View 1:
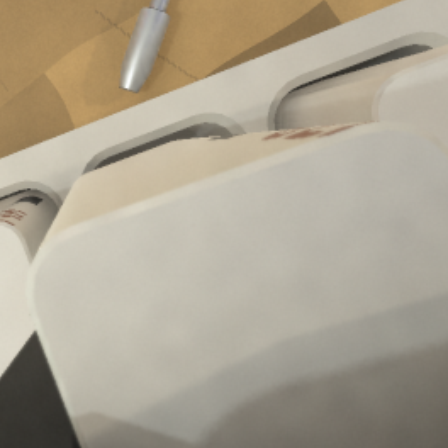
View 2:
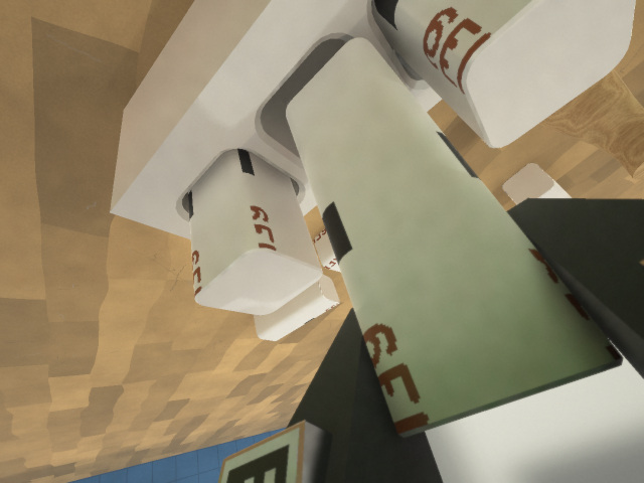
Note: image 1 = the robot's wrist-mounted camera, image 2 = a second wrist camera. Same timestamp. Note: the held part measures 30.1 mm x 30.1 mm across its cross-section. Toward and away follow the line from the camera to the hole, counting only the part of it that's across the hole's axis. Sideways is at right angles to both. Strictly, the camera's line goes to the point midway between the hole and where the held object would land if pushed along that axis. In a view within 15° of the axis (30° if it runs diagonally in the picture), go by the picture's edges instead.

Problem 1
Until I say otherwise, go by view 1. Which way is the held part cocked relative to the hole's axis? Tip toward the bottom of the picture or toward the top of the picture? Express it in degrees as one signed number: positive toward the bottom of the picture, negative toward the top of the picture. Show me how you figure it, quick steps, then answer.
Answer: Tip at [149, 220]
50 mm back along its center line: [188, 271]
If it were straight, that would be at [177, 274]
The difference has a component of 3.9 px toward the top of the picture
At about 7.25 px/mm, that's 3.9 / 7.25 = 0.5 mm
Its back end leans asin(0.5 / 50) = 1° that way, so its tip points toward the bottom of the picture
Answer: 1

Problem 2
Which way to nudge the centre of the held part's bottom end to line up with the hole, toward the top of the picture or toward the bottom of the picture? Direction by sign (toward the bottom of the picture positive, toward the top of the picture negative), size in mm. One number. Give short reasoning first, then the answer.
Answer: Tip at [149, 220], hole at [176, 212]
Gap along the axis ≈ 1.9 mm
Pushed straight in, it lands at [148, 219]
Its miss has a component of 7.4 px toward the bottom of the picture
Scale that way ≈ 4.35 px/mm
Offset = 7.4 / 4.35 = 1.7 mm
Answer: -1.7

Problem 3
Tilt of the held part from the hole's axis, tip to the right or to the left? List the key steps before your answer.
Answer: Tip at [149, 220]
50 mm back along its center line: [188, 271]
If it were straight, that would be at [177, 274]
The difference has a component of 10.9 px to the right
At about 7.74 px/mm, that's 10.9 / 7.74 = 1.4 mm
Its back end leans asin(1.4 / 50) = 2° that way, so its tip points to the left
Answer: left

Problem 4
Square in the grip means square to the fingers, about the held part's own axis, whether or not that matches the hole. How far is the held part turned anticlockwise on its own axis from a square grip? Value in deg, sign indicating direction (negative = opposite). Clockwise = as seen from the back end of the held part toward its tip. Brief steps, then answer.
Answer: Across its tip, its midline runs from [88, 241] to [213, 198]
Square in the fingers, that would run from [88, 241] to [213, 198]
So it's rolled about 0°
Answer: 0

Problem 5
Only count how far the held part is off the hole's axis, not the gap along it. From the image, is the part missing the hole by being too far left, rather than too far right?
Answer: Yes

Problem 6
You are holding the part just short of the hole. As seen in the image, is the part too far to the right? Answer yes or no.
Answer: No

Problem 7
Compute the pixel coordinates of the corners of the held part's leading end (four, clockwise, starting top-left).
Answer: [67, 182], [193, 136], [232, 259], [109, 298]

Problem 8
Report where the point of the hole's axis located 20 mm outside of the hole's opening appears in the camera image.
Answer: [189, 226]

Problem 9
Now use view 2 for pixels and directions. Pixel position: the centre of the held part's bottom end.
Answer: [347, 107]

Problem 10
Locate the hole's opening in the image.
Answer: [329, 118]

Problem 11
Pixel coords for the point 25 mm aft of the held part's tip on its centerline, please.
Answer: [377, 160]

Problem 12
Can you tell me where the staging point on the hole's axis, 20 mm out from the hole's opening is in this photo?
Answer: [350, 157]

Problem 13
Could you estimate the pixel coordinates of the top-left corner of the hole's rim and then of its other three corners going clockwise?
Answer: [338, 27], [399, 111], [323, 178], [251, 125]

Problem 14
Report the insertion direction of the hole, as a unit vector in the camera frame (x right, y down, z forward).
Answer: [-0.29, -0.78, 0.56]

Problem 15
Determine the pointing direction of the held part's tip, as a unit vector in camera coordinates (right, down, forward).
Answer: [-0.27, -0.79, 0.55]

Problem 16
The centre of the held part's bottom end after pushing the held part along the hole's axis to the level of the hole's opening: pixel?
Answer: [345, 104]
